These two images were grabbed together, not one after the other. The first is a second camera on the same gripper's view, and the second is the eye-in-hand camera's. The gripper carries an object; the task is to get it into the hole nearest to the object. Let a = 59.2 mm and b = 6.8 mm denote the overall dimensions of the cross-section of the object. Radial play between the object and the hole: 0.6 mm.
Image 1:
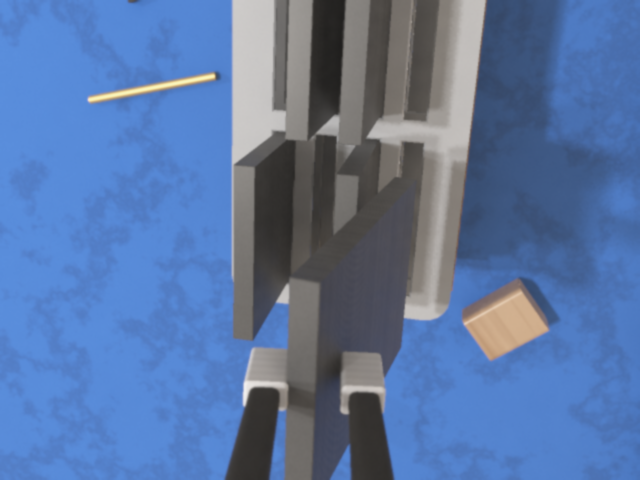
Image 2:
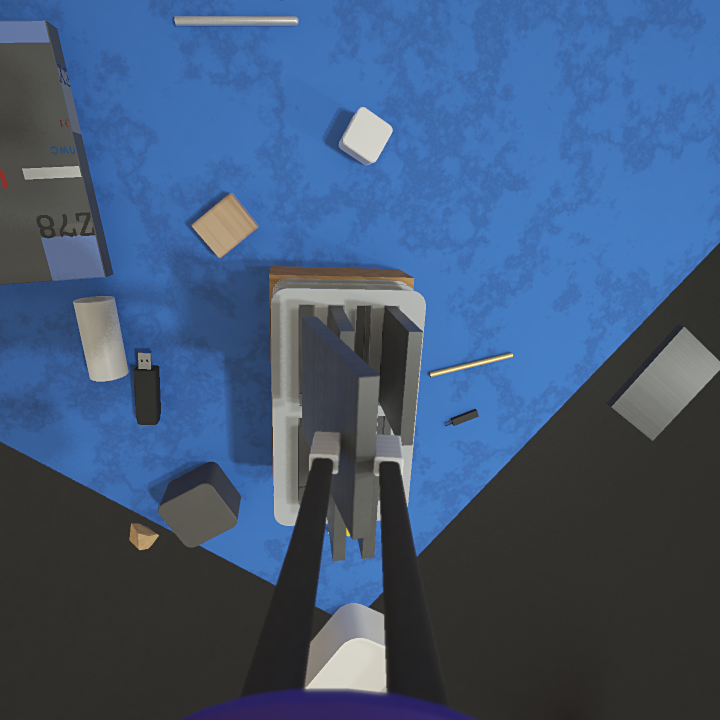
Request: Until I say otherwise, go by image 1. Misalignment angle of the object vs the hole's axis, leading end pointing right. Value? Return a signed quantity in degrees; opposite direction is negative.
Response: 10

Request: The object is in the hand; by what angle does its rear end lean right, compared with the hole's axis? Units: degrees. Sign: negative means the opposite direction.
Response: -10

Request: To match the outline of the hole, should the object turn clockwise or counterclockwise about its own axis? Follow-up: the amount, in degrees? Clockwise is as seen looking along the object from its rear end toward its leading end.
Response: 0 deg

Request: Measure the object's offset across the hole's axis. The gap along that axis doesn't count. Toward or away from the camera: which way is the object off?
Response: Away from the camera

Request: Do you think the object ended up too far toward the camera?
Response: No

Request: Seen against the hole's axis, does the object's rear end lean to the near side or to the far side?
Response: Far side
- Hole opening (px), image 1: (405, 222)
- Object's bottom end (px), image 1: (398, 265)
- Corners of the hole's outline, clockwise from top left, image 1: (401, 141), (424, 143), (409, 297), (388, 294)
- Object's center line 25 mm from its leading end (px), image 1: (377, 295)
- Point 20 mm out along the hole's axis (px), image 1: (401, 239)
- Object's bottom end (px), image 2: (308, 375)
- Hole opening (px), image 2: (306, 357)
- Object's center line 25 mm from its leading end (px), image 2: (320, 394)
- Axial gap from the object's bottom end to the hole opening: 37 mm
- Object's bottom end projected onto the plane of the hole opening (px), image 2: (305, 352)
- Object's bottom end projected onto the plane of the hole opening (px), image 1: (406, 230)
